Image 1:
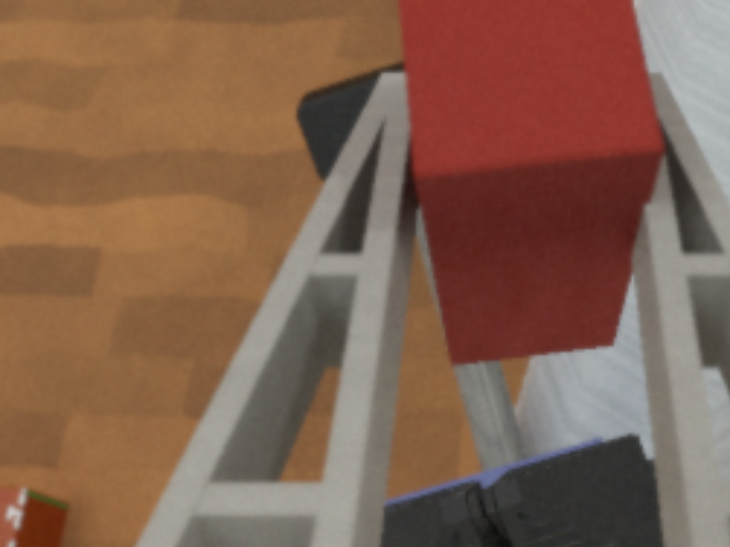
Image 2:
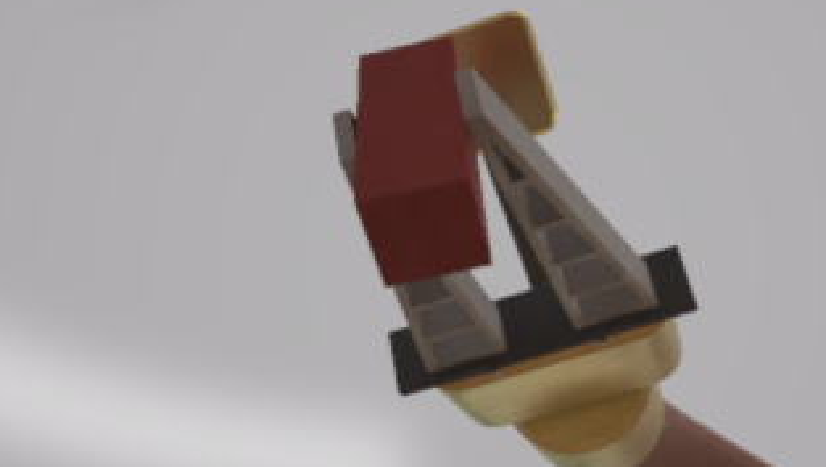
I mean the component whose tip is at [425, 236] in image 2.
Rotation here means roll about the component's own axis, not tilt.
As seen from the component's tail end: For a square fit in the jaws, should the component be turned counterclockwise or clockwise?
Clockwise
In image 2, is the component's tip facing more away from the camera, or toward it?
Toward
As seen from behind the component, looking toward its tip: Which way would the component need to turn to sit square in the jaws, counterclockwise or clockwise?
Clockwise
